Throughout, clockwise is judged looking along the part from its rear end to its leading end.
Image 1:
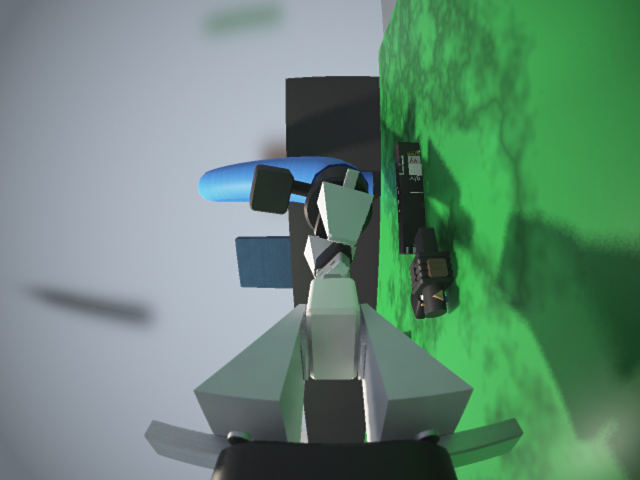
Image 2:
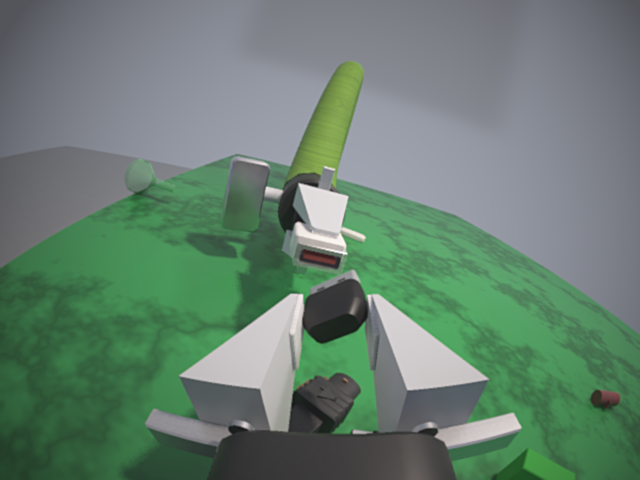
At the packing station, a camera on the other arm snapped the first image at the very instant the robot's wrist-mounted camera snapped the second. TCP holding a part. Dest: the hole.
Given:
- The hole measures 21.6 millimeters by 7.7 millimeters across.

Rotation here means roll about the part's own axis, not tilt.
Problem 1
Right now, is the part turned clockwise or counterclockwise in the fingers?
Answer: Counterclockwise
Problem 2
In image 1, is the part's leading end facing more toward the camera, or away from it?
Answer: Toward
